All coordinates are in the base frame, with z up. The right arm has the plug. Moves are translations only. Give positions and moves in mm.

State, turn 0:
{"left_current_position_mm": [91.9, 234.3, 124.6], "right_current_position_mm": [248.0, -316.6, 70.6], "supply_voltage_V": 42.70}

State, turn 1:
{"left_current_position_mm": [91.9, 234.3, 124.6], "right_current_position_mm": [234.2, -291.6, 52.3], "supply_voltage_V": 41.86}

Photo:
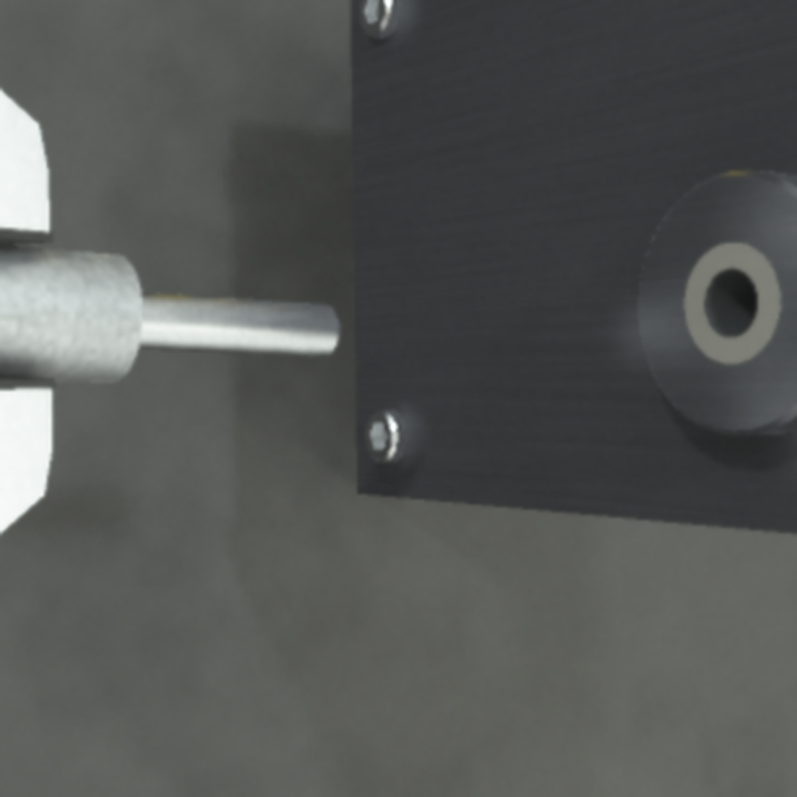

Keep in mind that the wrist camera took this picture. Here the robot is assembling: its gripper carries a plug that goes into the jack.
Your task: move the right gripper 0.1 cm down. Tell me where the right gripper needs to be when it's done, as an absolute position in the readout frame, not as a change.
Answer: [234.2, -291.6, 51.3]
